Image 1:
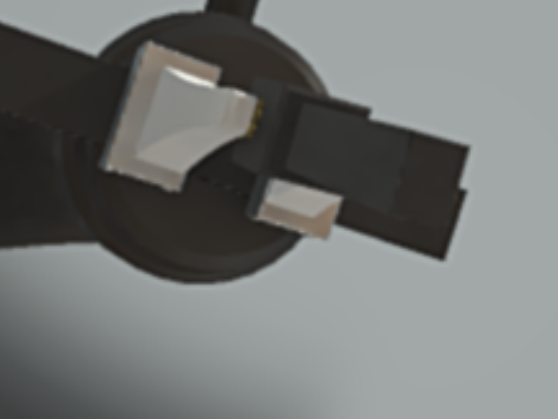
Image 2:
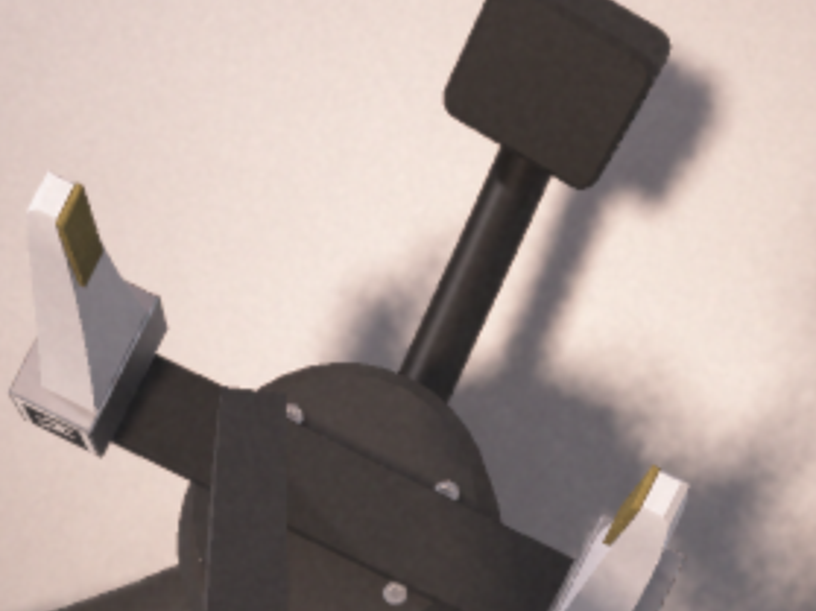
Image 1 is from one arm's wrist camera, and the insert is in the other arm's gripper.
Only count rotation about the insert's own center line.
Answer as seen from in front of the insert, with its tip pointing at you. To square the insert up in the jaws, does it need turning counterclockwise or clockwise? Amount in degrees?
Clockwise, 4°
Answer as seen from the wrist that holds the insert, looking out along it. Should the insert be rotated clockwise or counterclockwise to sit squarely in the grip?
Counterclockwise
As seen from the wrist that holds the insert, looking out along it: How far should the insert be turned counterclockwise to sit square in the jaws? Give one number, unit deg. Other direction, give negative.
4
